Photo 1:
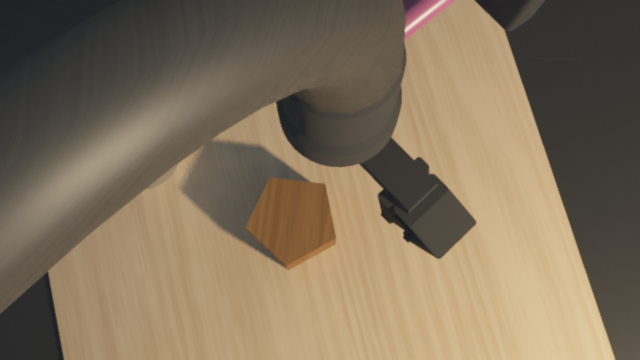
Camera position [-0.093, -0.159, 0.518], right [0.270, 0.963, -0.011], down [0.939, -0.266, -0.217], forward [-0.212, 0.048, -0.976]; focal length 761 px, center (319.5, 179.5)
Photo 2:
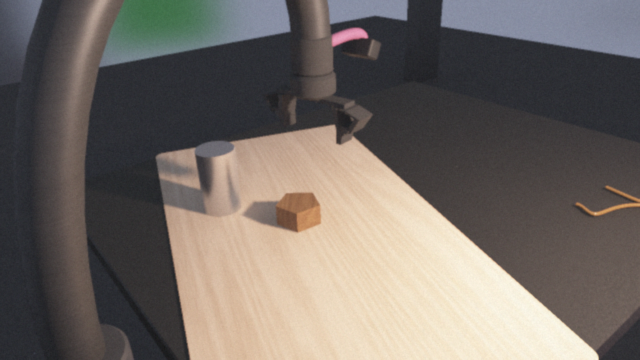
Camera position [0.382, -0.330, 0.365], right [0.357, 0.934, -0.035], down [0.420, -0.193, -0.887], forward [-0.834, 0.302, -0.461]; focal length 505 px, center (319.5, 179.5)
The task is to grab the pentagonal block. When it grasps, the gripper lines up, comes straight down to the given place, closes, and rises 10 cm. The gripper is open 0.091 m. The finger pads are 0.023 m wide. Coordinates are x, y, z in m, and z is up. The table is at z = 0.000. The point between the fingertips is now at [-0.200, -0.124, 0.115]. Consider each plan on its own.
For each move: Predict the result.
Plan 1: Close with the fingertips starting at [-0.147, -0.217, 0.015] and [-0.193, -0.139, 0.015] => A finger hits the pentagonal block on the way in.
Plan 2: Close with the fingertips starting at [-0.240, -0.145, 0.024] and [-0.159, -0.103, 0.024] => It slips out as the fingers close.
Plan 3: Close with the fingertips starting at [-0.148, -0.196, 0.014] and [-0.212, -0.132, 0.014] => It's held firmly, and lifts cleanly.
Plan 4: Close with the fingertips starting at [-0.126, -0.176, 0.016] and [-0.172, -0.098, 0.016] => A finger catches its edge, and pushes it aside.
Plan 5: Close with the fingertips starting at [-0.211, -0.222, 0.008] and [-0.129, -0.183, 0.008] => A finger hits the steel cylinder on the way in.
